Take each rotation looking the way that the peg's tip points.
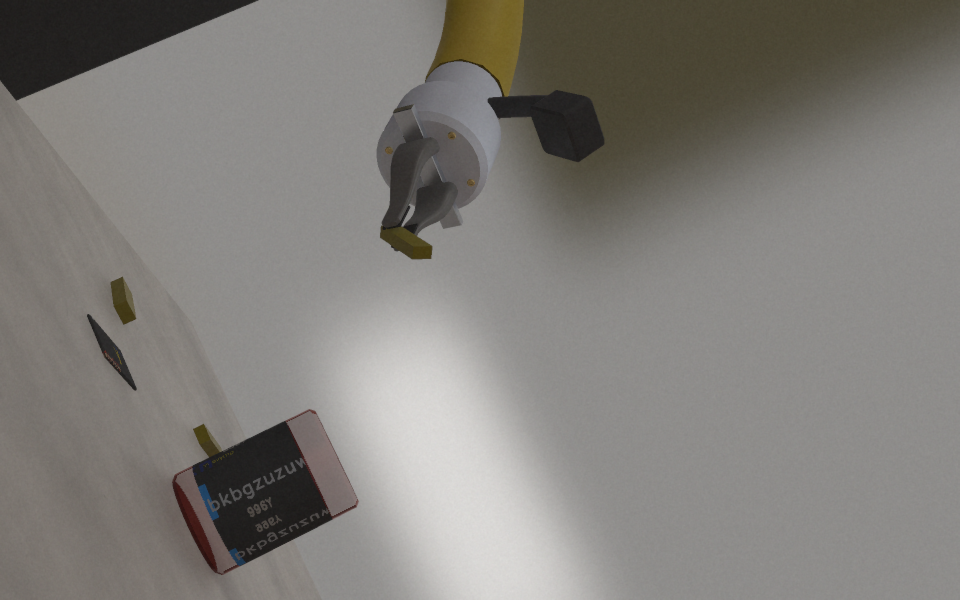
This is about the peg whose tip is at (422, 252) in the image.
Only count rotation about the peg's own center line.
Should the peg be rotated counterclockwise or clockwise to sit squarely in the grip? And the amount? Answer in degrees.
30 degrees clockwise
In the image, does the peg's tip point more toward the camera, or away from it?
Toward
